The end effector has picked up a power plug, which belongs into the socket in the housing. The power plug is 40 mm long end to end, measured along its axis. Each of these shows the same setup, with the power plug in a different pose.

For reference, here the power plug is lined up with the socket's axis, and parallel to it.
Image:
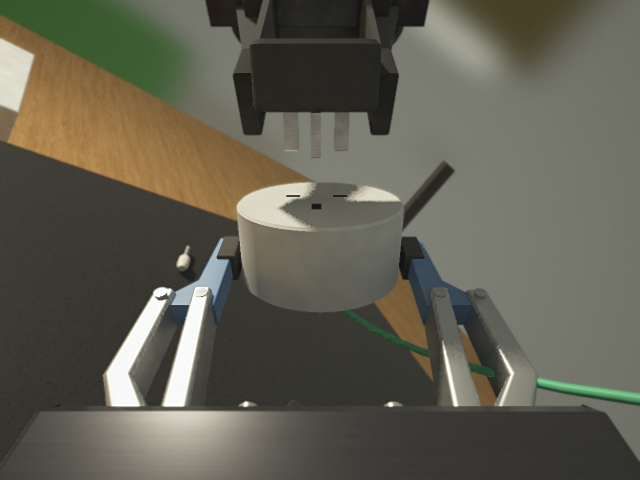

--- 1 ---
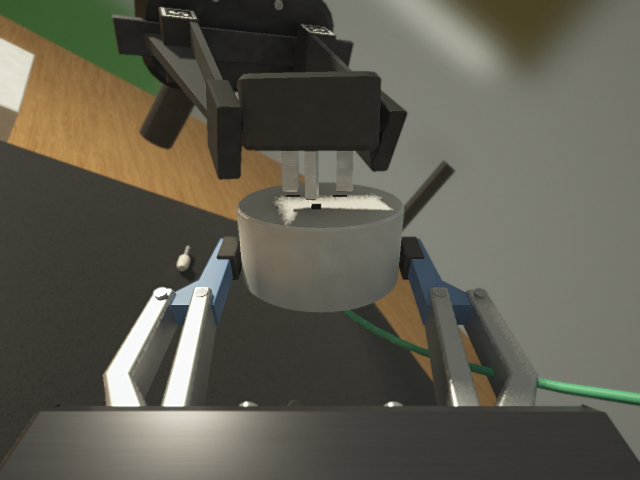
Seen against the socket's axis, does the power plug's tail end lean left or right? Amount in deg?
0 deg
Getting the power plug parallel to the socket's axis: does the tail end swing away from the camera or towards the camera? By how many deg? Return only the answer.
6 deg towards
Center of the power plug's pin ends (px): [314, 195]
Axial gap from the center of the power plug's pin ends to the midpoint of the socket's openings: 8.2 mm

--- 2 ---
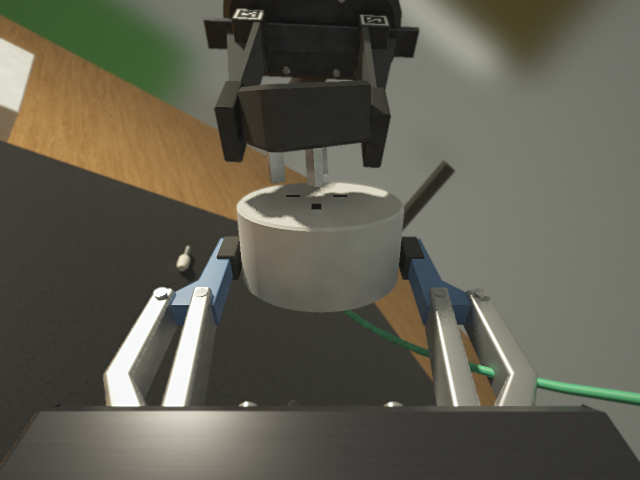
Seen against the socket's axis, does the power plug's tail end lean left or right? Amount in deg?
3 deg left
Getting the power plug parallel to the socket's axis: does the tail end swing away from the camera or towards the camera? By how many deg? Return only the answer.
0 deg
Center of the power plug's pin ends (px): [308, 182]
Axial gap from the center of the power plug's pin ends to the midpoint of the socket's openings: 7.6 mm

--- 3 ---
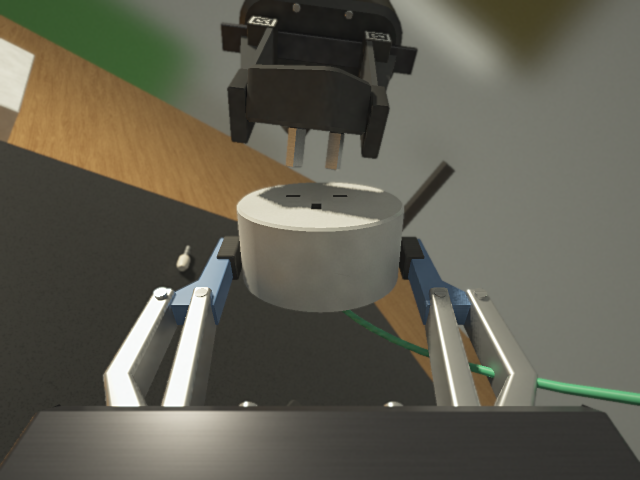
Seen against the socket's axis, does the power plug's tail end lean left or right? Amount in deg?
7 deg right
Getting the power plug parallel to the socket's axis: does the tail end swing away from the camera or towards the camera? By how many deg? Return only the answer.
5 deg towards
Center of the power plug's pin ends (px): [302, 166]
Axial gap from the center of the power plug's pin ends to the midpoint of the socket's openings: 12.3 mm

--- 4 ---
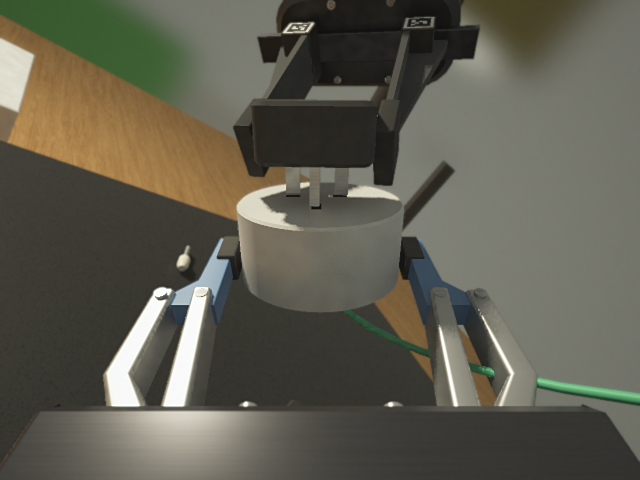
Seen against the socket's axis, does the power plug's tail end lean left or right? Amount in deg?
0 deg
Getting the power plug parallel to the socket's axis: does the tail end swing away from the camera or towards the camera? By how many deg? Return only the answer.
0 deg
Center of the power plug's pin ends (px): [316, 199]
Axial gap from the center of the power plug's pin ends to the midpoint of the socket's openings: 1.5 mm

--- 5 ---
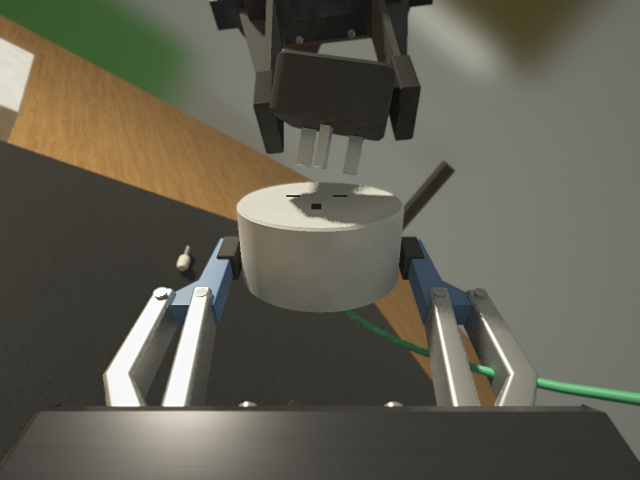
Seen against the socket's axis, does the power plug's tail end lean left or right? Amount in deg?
10 deg right
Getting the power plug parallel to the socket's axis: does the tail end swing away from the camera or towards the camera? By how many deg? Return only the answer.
12 deg towards
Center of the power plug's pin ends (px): [322, 169]
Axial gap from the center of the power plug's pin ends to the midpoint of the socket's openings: 14.0 mm

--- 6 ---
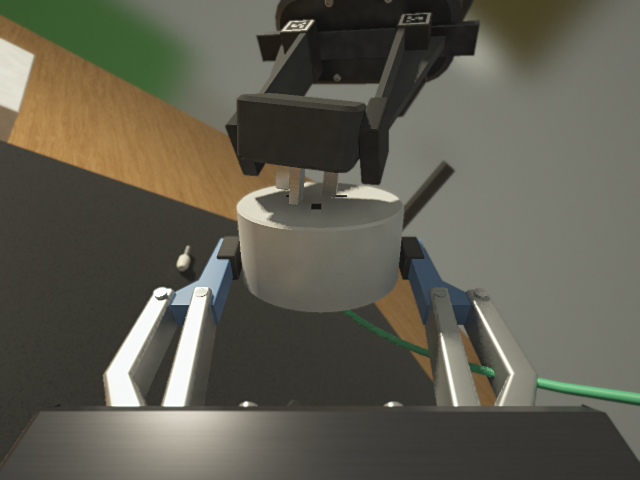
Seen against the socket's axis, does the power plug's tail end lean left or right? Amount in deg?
5 deg right
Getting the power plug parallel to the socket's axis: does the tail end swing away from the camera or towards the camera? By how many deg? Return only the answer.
2 deg away
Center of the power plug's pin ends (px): [300, 197]
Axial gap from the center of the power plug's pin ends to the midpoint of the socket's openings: 2.2 mm

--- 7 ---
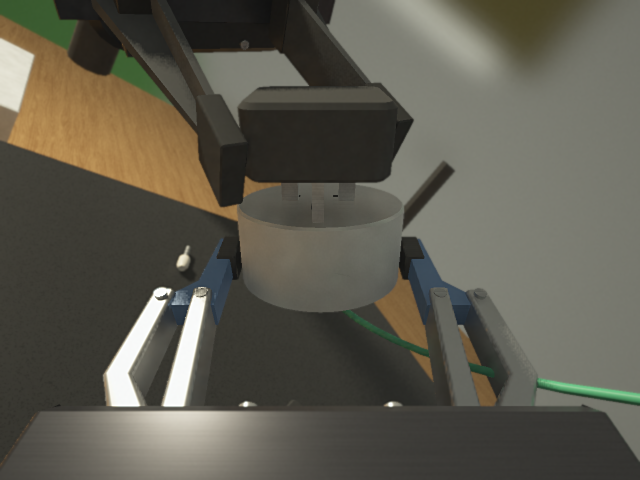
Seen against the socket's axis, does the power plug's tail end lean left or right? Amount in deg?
0 deg
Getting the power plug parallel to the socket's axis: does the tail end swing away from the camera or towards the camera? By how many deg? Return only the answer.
8 deg away
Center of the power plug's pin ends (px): [318, 209]
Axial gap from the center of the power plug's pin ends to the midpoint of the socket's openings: 4.3 mm
